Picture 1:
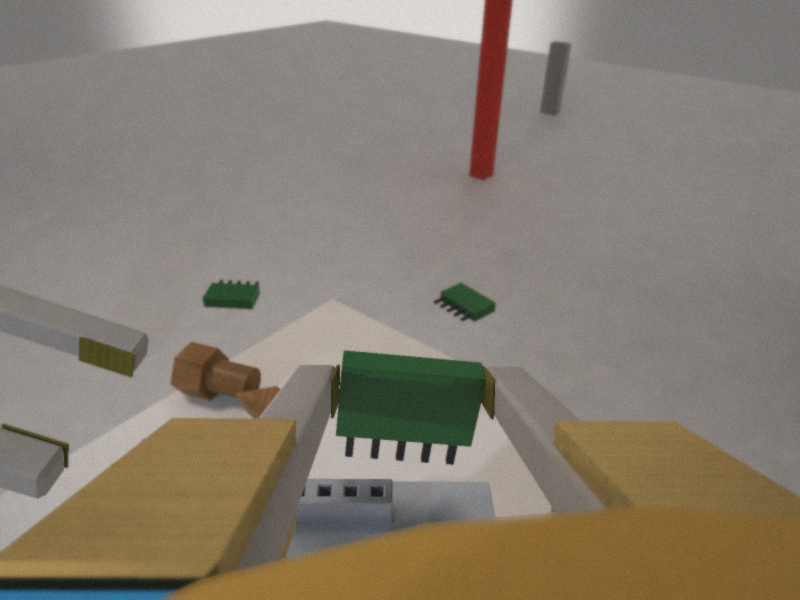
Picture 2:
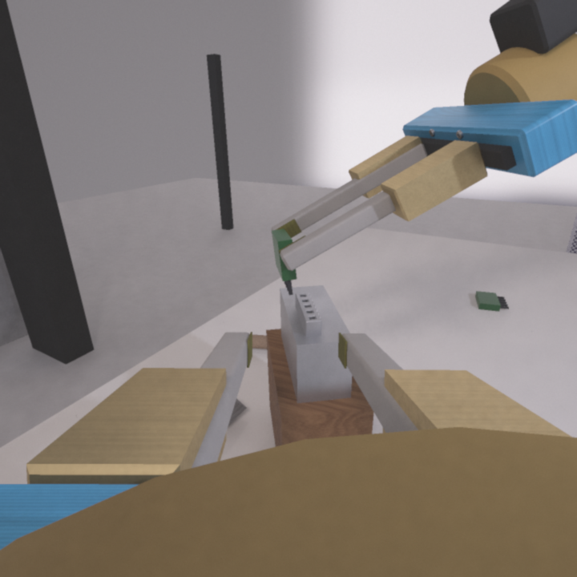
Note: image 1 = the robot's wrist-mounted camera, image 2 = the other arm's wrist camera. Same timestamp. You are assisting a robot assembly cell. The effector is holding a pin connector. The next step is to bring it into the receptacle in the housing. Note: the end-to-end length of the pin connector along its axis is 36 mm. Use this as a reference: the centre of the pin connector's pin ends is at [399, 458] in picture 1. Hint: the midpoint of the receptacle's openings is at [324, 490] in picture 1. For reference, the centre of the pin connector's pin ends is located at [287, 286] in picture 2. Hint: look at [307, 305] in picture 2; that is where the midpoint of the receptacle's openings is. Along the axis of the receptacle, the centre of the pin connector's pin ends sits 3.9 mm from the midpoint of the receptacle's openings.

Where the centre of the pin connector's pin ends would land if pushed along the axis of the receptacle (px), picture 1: [399, 466]
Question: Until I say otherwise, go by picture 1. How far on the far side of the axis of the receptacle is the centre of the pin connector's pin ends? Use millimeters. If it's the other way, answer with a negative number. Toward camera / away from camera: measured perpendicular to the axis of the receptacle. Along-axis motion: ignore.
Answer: 8.0
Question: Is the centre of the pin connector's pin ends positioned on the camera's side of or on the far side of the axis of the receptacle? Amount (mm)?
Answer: 8.0 mm to the far side
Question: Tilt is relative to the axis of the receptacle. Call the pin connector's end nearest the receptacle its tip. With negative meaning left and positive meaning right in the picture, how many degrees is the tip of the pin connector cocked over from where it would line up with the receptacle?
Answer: -6°
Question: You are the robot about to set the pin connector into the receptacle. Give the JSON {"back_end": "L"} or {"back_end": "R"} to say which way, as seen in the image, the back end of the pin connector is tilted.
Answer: {"back_end": "R"}
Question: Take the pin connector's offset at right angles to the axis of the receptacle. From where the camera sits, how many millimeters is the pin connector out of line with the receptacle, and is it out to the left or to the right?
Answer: 23.4 mm, to the right
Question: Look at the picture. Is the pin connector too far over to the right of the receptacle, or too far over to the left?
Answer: right
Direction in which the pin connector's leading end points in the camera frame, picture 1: [-0.12, 0.88, 0.47]
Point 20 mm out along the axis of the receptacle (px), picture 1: [321, 444]
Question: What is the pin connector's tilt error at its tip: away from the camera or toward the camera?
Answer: The tip is off by 5° toward the camera.
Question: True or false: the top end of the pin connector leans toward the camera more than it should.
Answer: False
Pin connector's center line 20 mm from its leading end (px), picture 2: [284, 258]
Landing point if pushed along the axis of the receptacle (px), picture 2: [287, 292]
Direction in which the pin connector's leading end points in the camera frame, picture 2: [0.12, 0.94, 0.32]
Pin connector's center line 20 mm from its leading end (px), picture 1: [407, 408]
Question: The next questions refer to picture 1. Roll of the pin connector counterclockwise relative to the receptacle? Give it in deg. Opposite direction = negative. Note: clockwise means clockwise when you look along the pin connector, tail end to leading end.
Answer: 0
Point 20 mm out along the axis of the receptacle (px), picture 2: [307, 276]
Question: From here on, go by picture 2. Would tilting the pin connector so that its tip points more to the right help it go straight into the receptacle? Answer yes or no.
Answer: no
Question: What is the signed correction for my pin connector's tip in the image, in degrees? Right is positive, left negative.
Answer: -6°
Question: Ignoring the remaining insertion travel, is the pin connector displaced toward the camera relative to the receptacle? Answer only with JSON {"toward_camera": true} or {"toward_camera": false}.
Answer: {"toward_camera": false}
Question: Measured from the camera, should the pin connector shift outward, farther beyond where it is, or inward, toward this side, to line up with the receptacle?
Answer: Inward
